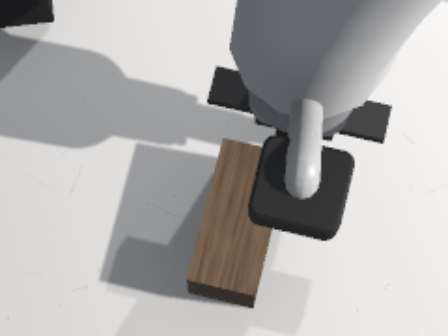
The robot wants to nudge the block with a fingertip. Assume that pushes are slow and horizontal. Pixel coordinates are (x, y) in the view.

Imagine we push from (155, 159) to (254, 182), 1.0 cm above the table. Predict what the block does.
It slides, and turns clockwise by about 35° (seen from above).
